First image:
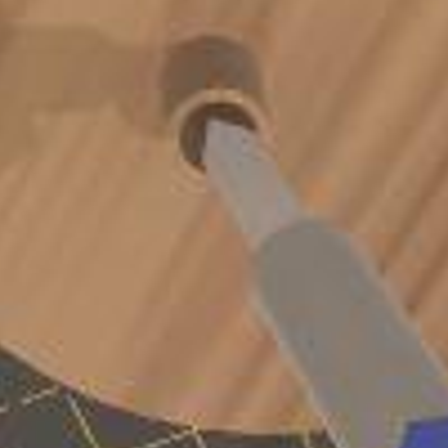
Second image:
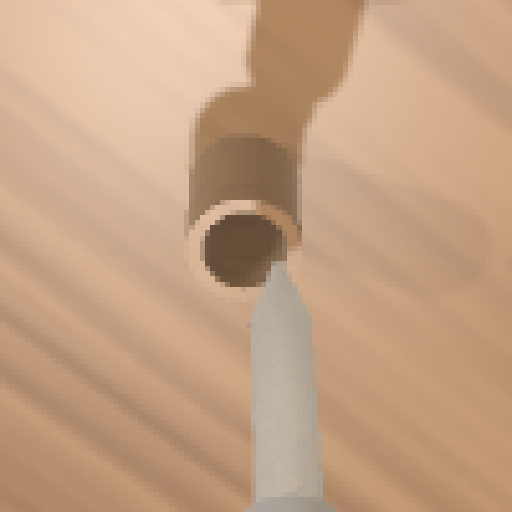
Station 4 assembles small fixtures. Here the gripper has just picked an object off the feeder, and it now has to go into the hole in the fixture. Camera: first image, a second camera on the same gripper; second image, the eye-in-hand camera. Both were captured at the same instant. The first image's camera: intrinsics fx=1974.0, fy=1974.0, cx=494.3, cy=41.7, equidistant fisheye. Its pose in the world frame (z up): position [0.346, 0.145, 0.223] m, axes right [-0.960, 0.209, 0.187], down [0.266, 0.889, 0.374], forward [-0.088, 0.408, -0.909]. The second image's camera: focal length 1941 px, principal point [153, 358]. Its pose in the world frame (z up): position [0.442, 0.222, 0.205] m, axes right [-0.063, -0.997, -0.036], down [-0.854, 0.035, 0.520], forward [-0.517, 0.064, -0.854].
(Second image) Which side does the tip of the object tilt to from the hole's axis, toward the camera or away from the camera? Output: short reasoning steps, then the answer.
Tip at [278, 264]
20 mm back along its center line: [284, 415]
If it were straight, that would be at [282, 382]
The difference has a component of 35.2 px away from the camera
At about 10.31 px/mm, that's 35.2 / 10.31 = 3.4 mm
Its rear end leans asin(3.4 / 20) = 10° that way, so its tip points toward the camera
Answer: toward
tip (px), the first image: [212, 122]
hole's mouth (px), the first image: [218, 138]
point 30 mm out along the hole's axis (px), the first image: [240, 287]
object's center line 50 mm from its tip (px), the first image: [364, 365]
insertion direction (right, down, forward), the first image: [-0.19, -0.37, 0.91]
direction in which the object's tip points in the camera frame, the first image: [-0.35, -0.32, 0.88]
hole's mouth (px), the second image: [244, 250]
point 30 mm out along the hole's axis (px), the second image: [245, 432]
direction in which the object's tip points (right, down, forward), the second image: [0.02, -0.66, 0.75]
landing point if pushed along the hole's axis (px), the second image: [277, 250]
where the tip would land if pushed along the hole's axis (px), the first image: [211, 110]
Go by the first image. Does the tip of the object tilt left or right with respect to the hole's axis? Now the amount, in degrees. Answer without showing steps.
left, 10 deg
